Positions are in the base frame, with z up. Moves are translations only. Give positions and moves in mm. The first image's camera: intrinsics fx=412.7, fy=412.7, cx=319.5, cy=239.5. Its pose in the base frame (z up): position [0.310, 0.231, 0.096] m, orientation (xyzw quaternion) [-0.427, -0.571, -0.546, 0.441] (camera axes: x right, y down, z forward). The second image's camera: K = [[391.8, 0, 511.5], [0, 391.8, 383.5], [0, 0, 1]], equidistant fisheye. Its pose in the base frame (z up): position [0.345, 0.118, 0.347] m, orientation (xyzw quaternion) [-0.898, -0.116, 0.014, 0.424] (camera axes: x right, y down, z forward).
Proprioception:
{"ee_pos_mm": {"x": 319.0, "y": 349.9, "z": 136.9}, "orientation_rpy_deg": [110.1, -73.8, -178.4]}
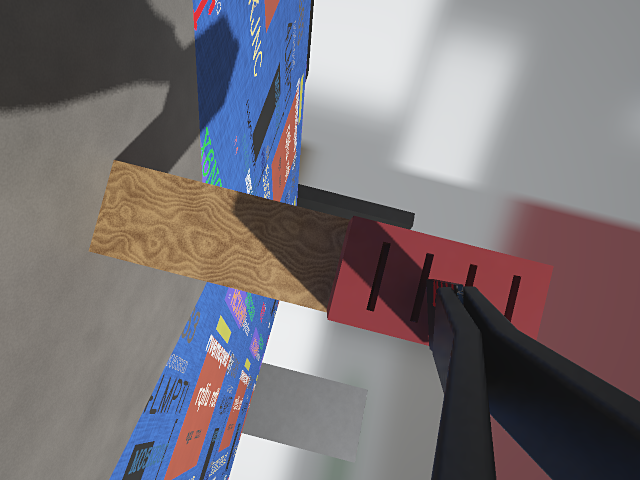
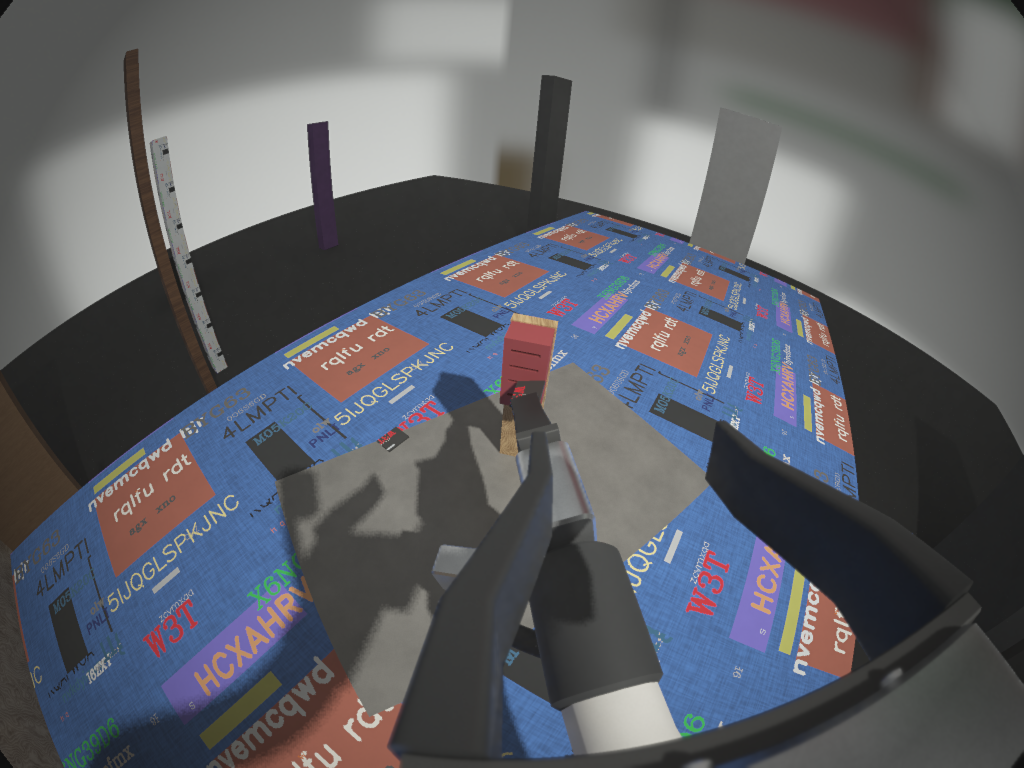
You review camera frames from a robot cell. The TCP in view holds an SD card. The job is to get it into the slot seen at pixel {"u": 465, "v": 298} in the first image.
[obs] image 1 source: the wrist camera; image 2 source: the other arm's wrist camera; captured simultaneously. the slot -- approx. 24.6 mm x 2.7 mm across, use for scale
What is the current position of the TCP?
{"x": 319.0, "y": 349.9, "z": 136.9}

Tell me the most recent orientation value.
[110.1, -73.8, -178.4]

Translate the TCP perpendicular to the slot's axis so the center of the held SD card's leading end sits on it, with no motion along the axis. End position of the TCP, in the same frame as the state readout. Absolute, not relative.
{"x": 311.0, "y": 349.9, "z": 147.9}

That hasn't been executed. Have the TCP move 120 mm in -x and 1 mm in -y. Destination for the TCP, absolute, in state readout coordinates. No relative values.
{"x": 199.0, "y": 348.9, "z": 136.9}
